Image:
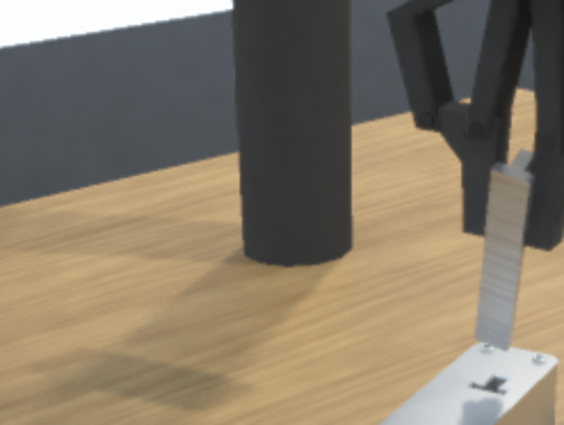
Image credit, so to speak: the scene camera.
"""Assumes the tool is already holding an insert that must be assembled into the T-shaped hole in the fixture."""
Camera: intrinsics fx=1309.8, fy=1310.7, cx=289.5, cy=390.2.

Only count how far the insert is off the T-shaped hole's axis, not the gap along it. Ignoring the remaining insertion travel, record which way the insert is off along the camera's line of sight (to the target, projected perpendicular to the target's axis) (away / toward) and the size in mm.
Away, 5 mm
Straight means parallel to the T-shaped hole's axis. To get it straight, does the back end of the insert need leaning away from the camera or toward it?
Away from the camera
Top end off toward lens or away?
toward
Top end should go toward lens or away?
away
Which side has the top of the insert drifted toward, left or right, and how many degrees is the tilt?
Right, 3.2°
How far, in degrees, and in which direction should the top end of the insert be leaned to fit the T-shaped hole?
3.2° to the left
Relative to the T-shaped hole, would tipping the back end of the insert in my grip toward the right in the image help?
No
